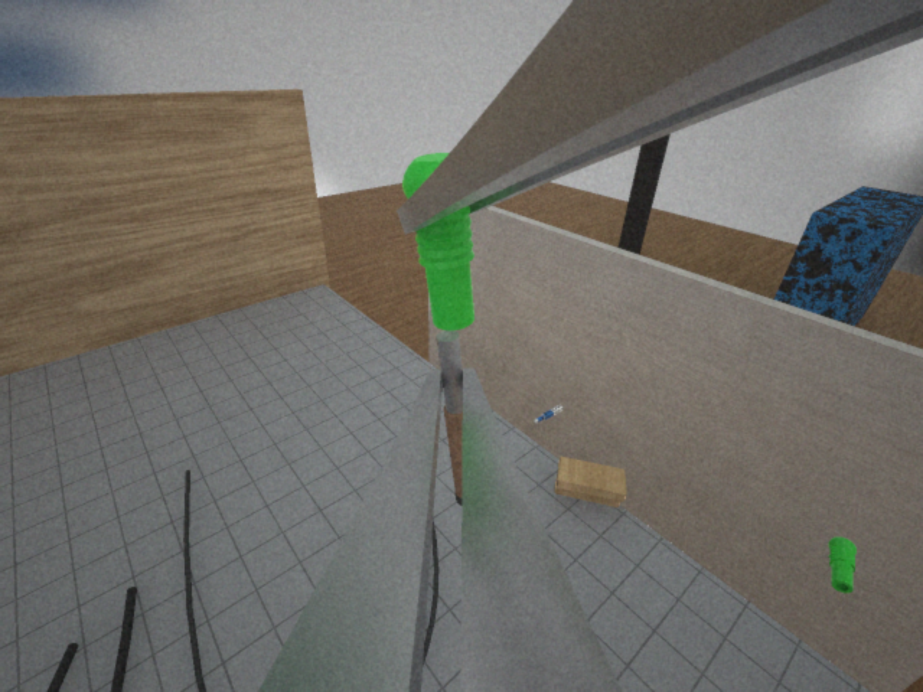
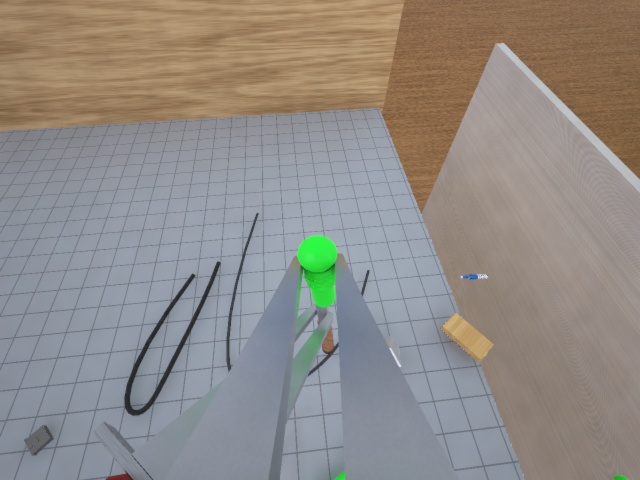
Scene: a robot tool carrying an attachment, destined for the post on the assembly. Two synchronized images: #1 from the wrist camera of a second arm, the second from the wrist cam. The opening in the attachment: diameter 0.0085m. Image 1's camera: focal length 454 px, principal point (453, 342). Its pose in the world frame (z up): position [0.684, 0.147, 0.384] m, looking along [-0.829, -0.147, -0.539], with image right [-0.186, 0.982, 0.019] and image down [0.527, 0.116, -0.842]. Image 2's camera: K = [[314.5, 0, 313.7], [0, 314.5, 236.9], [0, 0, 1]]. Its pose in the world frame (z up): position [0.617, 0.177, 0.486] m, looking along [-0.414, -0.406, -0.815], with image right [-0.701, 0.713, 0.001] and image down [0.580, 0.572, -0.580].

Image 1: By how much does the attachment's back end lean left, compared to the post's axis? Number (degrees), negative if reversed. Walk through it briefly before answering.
Leading end at (453, 320)
50 mm back along its center line: (435, 164)
If it were straight, that would be at (436, 163)
The difference has a component of 1.1 px left
At about 3.61 px/mm, that's 1.1 / 3.61 = 0.3 mm
Its back end leans asin(0.3 / 50) = 0° that way
=> 0

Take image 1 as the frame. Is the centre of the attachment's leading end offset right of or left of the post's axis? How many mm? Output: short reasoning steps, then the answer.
Leading end at (453, 320), post at (447, 335)
Gap along the axis ≈ 5.8 mm
Pushed straight on, it lands at (455, 335)
Its miss has a component of 8.1 px right
Scale that way ≈ 2.92 px/mm
Offset = 8.1 / 2.92 = 2.8 mm
=> 2.8 mm right
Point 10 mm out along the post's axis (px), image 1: (444, 310)
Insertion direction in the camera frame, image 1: [0.10, 0.84, 0.53]
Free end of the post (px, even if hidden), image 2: (320, 299)
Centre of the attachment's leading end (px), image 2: (324, 297)
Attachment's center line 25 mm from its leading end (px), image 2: (320, 275)
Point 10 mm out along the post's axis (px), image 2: (319, 291)
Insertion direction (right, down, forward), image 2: [0.09, 0.63, 0.77]
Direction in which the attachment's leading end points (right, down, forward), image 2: [0.10, 0.63, 0.77]
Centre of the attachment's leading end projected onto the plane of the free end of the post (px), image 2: (324, 301)

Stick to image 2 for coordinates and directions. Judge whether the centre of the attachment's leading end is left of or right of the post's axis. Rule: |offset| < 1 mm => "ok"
Right

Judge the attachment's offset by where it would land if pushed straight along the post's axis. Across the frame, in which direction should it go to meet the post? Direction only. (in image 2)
left
